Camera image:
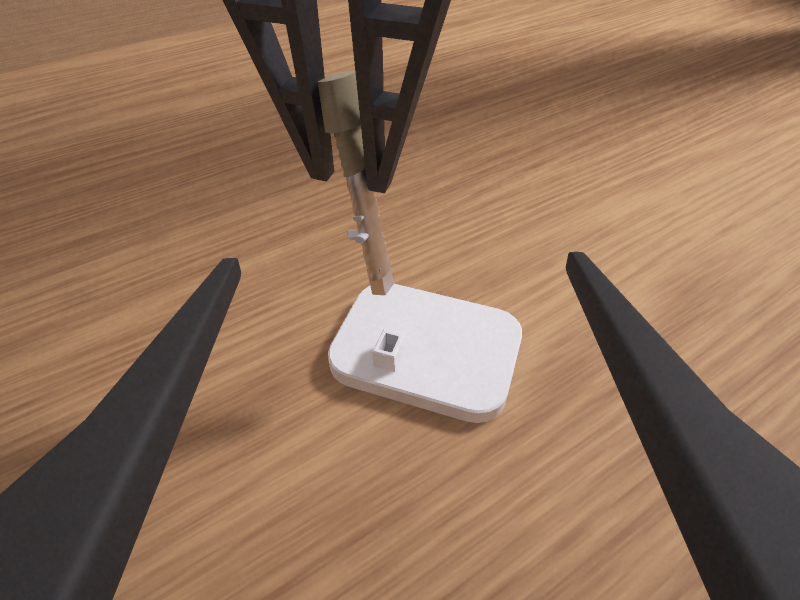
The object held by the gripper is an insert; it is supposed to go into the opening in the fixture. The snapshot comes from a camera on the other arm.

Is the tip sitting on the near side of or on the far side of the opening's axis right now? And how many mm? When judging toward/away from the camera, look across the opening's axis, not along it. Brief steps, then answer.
Tip at [383, 289], opening at [388, 342]
Gap along the axis ≈ 24.5 mm
Pushed straight in, it lands at [385, 340]
Its miss has a component of 2.4 px to the far side
Scale that way ≈ 2.32 px/mm
Offset = 2.4 / 2.32 = 1.0 mm
Final answer: 1.0 mm to the far side
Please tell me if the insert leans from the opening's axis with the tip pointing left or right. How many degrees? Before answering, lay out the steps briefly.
Tip at [383, 289]
50 mm back along its center line: [346, 121]
If it were straight, that would be at [376, 139]
The difference has a component of 30.3 px left
At about 4.09 px/mm, that's 30.3 / 4.09 = 7.4 mm
Its upper end leans asin(7.4 / 50) = 9° that way, so its tip points right
Final answer: 9° right
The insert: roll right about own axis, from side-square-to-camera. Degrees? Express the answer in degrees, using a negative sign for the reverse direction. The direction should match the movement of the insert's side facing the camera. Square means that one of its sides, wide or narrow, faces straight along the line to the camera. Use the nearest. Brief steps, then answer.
Across its tip, its midline runs from [376, 289] to [390, 289]
Square to the camera, that would run from [375, 290] to [390, 287]
So it's rolled about 29° left
Final answer: -29
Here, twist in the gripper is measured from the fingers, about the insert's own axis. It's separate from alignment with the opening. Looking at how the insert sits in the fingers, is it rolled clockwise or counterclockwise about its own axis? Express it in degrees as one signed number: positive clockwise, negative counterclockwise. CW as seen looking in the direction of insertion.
1
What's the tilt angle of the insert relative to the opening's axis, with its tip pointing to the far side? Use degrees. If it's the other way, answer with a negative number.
-16
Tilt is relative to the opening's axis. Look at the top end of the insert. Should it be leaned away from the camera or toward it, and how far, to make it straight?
Toward the camera, 16 degrees
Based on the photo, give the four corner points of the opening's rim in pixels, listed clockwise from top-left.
[385, 332], [399, 336], [391, 352], [377, 349]
